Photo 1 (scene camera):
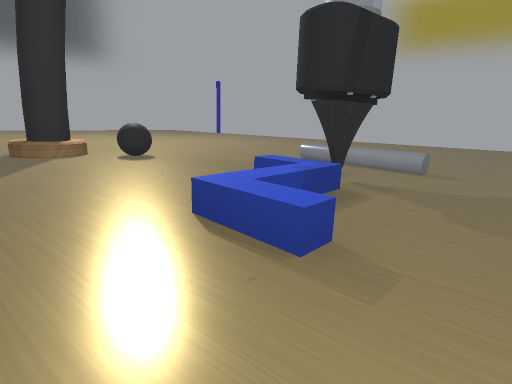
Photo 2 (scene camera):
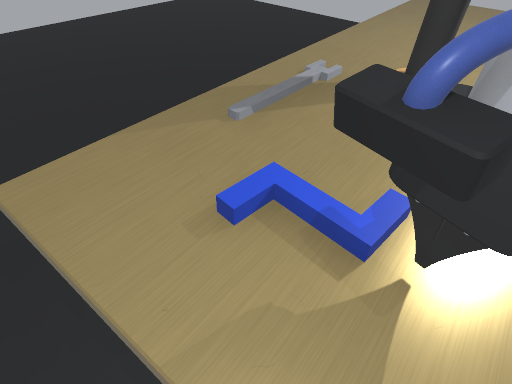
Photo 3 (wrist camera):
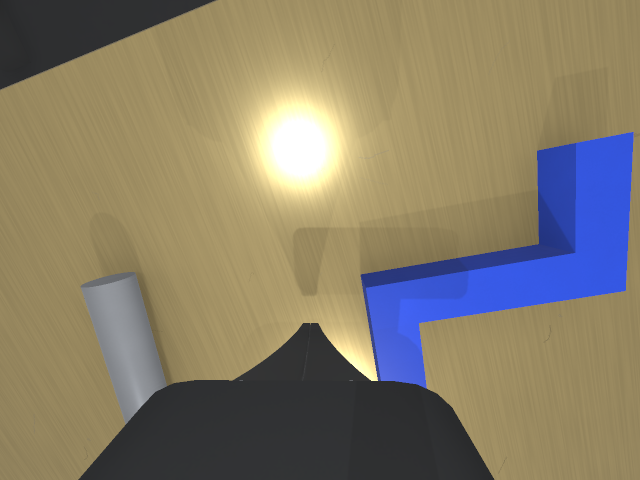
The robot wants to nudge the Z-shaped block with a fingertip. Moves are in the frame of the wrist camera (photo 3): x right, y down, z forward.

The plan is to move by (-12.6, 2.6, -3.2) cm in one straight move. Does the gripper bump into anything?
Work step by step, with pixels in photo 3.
Path of the gripper's tip: (310, 327) to (34, 408)
Height above the table: 1.2 cm to 5.2 cm
Nothing is in the way.
Answer: No.

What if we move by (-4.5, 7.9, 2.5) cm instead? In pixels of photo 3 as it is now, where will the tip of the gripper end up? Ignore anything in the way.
(246, 428)

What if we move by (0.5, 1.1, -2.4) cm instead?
(319, 366)
